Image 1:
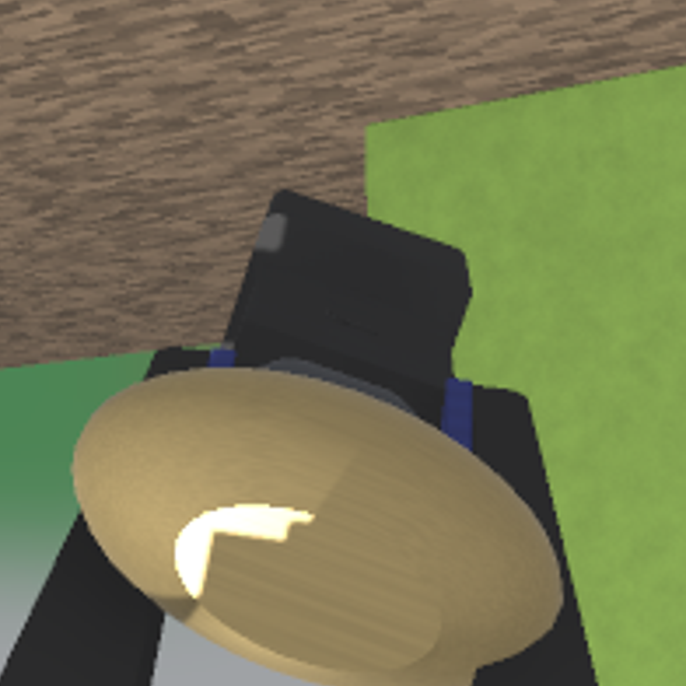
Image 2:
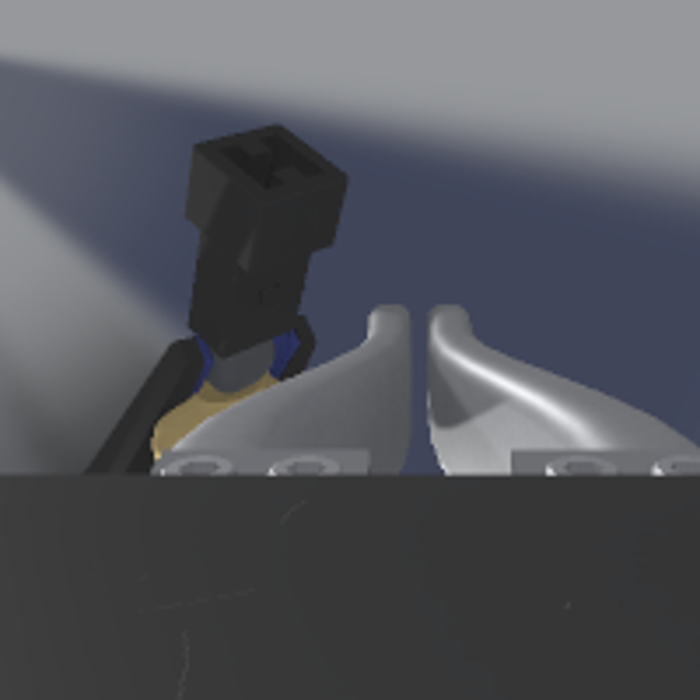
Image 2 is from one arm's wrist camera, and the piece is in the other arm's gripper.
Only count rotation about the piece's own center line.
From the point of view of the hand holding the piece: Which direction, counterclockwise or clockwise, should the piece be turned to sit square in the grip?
counterclockwise
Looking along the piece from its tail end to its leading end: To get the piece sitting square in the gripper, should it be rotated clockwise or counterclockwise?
counterclockwise
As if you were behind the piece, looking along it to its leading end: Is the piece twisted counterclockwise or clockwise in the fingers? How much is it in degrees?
13° clockwise
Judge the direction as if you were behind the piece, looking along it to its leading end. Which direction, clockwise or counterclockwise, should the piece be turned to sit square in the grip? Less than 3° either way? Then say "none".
counterclockwise
